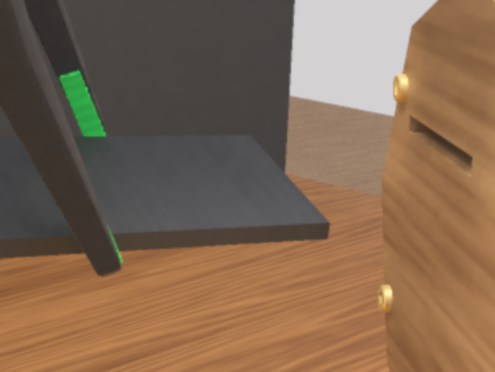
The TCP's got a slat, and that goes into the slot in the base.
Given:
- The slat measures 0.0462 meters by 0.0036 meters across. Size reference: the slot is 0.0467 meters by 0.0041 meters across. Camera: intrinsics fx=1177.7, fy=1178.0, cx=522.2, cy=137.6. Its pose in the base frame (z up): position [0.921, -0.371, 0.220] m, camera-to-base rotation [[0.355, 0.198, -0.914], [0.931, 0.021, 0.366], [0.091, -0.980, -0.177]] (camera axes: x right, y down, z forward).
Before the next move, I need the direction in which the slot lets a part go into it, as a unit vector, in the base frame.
[0.00, 1.00, 0.00]

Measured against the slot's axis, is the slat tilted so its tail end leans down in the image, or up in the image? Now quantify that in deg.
2° down

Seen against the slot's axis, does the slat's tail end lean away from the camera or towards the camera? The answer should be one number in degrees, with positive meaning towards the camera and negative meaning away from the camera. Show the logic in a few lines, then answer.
If it were straight, the slat would be seen about 80° from end-on
It's seen about 68° from end-on
Its tail end leans 80 - 68 = 12° towards the camera, so its leading end points away from the camera
So: 12

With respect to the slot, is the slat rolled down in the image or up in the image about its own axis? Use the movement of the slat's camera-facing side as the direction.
down
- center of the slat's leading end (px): (286, 183)
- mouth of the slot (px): (437, 143)
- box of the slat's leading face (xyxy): [249, 135, 330, 239]
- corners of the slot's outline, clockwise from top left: (409, 114), (472, 157), (470, 176), (408, 131)
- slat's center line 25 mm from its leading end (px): (166, 187)
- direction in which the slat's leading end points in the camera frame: [0.84, -0.01, 0.55]
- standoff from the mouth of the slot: 32.5 mm
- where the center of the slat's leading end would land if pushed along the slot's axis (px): (435, 184)
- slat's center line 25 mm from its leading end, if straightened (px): (162, 182)
